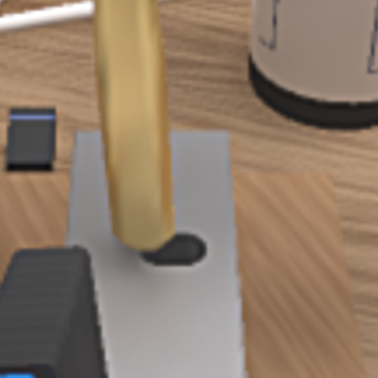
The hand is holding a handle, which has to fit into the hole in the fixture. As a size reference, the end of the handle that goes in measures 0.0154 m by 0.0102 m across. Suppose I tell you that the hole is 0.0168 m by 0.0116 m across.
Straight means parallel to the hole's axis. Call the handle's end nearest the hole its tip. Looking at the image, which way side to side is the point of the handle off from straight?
Right
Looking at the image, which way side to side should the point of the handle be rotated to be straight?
Left
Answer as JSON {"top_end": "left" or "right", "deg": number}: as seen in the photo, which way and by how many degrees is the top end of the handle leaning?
{"top_end": "left", "deg": 3}
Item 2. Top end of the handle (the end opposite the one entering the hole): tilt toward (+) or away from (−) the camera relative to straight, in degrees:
-3°
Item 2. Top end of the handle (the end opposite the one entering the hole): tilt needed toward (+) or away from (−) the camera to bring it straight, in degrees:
3°
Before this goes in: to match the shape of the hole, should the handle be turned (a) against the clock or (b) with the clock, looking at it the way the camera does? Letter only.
a
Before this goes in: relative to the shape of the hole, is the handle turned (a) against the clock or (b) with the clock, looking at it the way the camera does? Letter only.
b
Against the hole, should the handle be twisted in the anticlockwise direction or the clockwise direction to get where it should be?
anticlockwise
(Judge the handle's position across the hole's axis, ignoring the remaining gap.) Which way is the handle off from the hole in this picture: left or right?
left
